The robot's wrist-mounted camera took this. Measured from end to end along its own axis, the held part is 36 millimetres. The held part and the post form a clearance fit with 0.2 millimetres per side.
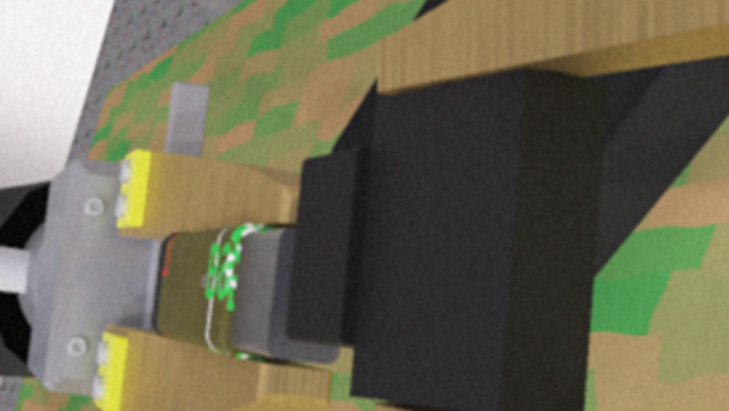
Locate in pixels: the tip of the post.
(309, 296)

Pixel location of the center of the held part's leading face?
(343, 256)

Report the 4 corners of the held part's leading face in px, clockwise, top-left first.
(301, 156), (399, 177), (383, 353), (283, 340)

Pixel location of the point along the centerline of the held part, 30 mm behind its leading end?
(514, 246)

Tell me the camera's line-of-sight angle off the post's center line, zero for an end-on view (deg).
18.5°

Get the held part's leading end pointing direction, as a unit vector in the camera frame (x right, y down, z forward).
[-0.43, 0.03, 0.90]

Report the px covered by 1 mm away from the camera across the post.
6.9

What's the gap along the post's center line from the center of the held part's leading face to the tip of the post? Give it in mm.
11.1 mm

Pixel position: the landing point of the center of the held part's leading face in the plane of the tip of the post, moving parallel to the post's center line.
(315, 257)

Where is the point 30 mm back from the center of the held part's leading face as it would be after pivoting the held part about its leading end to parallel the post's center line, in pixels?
(443, 253)

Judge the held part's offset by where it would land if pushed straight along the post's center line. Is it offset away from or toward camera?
Away

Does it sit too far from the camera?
Yes.

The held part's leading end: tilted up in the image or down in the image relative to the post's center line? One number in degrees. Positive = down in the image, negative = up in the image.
+1.7

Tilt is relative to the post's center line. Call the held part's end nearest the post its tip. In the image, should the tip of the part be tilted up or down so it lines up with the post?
up

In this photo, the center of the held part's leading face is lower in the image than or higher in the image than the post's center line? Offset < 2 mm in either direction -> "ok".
Higher

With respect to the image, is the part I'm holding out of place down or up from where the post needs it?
up

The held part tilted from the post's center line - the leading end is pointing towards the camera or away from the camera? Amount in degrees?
Towards, 16.8°

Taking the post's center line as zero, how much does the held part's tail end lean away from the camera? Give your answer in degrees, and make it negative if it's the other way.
+16.8

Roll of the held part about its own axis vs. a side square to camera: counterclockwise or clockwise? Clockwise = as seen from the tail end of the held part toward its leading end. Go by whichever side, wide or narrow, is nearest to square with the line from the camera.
Clockwise

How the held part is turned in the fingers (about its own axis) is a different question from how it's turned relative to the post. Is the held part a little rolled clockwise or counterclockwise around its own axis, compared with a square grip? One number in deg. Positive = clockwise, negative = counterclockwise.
+7.8
